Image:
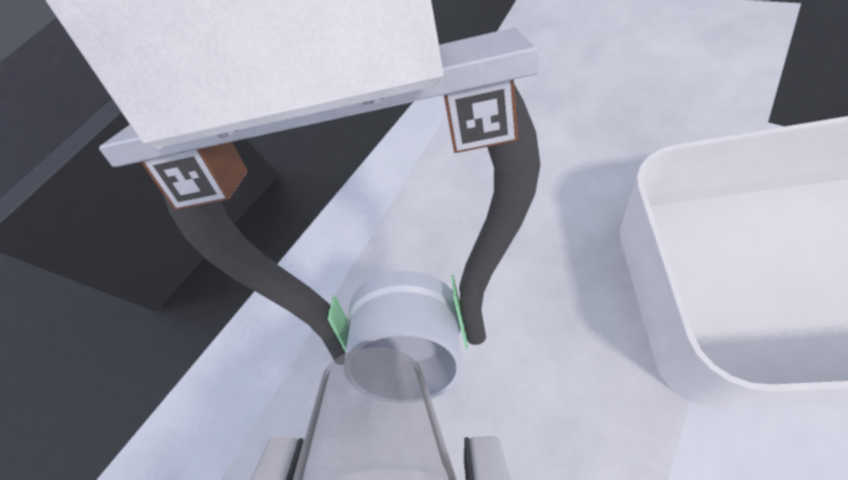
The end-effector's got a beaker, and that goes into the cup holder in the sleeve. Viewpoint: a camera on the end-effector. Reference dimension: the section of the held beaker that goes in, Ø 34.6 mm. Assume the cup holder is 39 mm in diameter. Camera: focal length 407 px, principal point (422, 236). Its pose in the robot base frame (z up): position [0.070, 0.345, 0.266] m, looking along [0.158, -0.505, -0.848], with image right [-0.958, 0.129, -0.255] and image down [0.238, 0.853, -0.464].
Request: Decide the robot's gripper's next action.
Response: Swing the beaker's tail end 5° left and 5° away from the camera, pivoting on its leading end. Move the beaker 10.5 mm right and 5.1 mm away from the camera. Then push it straight in.
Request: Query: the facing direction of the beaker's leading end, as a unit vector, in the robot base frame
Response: [0.12, -0.89, -0.43]
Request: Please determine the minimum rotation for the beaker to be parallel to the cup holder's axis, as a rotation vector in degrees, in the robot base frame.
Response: [-3, 3, -6]
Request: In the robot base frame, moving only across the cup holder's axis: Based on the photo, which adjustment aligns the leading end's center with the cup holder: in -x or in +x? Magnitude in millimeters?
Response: 7.9 mm -x
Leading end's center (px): (372, 383)
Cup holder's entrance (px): (403, 370)
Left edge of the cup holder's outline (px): (349, 368)
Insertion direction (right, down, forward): [-0.02, -0.60, 0.80]
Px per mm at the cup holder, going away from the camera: 1.6
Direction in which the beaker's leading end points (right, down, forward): [-0.12, -0.53, 0.84]
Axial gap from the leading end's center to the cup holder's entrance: 9.0 mm
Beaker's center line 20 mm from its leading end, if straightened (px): (367, 442)
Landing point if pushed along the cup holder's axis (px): (374, 360)
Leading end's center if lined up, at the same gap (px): (402, 392)
